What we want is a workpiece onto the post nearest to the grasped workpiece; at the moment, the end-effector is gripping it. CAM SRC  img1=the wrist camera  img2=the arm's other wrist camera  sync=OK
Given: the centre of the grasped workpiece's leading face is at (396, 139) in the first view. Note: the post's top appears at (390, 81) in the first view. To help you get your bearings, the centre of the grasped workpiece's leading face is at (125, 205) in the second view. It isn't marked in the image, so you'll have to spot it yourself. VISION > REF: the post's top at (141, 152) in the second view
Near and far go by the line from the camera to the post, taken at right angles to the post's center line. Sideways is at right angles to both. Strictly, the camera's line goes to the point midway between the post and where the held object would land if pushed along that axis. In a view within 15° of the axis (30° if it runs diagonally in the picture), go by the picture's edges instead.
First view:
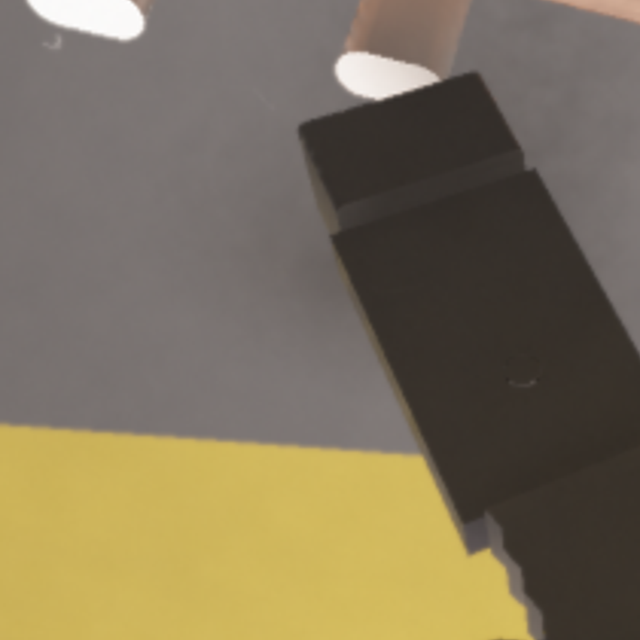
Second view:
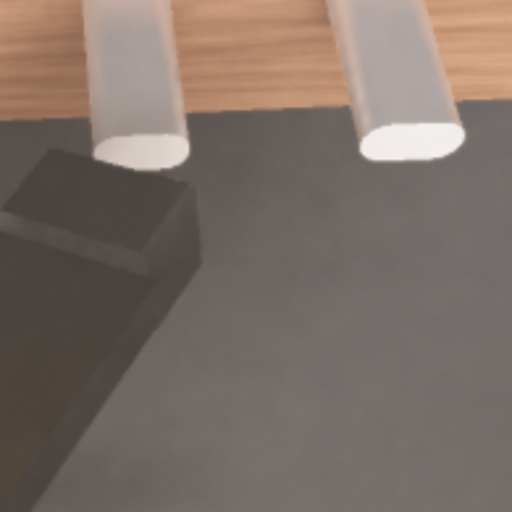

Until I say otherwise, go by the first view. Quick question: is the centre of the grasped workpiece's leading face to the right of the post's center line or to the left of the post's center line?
Right
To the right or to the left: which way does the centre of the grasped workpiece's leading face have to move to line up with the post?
Left
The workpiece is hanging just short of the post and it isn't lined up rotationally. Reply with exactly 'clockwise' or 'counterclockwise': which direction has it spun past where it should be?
counterclockwise
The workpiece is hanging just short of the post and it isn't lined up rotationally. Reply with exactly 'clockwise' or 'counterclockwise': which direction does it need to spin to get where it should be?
clockwise
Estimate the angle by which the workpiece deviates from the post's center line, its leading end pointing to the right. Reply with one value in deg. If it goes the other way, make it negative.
-32
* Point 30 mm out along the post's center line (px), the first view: (317, 301)
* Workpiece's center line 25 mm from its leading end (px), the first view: (493, 330)
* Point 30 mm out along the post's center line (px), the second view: (163, 366)
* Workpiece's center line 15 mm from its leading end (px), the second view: (58, 296)
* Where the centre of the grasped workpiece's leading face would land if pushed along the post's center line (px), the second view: (120, 153)
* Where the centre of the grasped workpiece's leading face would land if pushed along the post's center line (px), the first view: (413, 86)
